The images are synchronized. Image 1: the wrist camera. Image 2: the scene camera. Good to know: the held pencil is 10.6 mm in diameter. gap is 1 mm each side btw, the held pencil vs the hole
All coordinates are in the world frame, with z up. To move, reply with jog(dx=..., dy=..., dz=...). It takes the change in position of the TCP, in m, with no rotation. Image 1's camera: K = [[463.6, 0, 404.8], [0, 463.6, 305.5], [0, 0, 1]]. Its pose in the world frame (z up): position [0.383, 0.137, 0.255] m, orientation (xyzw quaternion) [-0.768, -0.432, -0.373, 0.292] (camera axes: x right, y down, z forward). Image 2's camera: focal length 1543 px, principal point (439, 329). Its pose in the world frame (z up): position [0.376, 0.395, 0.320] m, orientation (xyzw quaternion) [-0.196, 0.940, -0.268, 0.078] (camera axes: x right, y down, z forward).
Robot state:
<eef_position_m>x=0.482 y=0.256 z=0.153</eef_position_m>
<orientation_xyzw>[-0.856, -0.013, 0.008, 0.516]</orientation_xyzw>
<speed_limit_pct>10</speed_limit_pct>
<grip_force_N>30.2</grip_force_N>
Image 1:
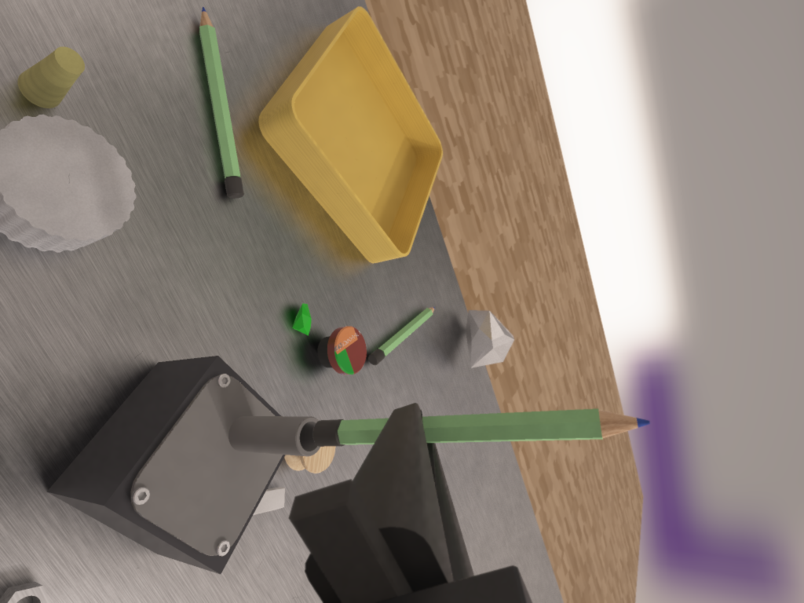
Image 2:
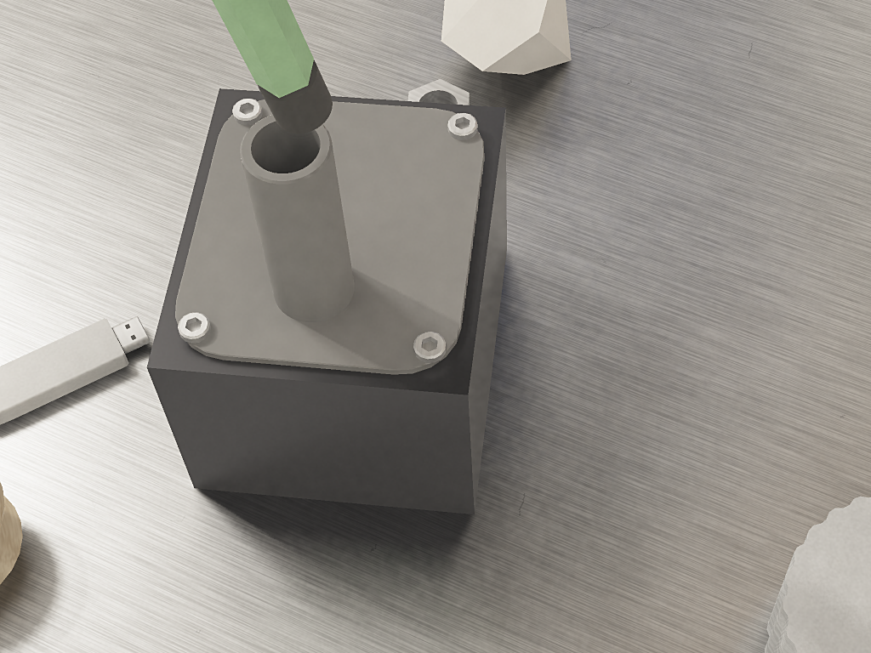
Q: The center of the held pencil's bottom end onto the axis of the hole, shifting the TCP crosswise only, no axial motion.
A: jog(dx=0.004, dy=0.002, dz=0.000)

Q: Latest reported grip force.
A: 30.2 N
